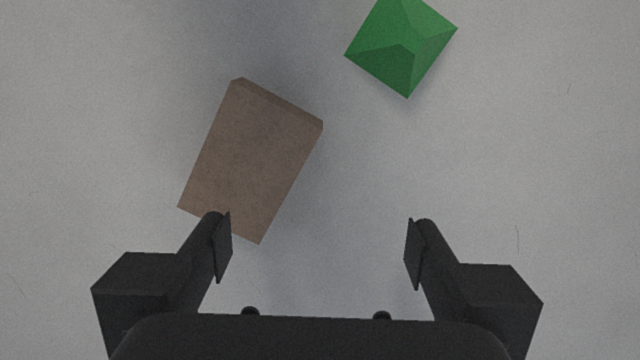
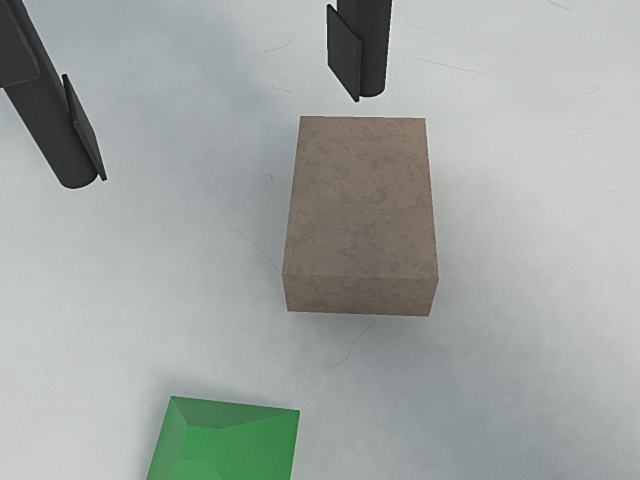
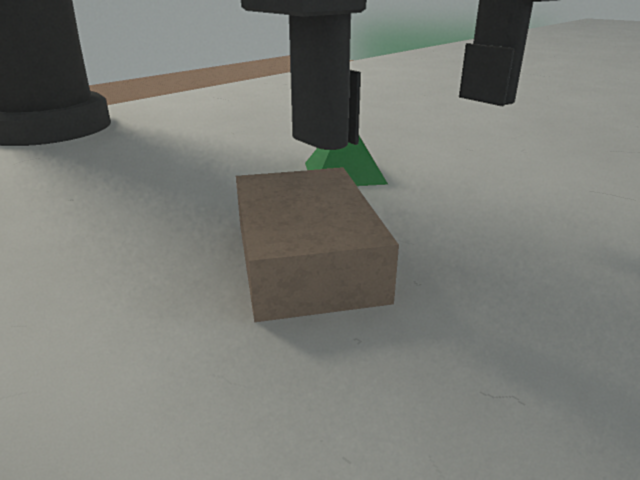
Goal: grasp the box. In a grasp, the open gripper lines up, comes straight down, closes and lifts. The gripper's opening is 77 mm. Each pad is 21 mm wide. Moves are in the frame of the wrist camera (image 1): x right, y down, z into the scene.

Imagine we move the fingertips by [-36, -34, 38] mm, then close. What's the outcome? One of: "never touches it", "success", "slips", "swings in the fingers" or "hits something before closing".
success
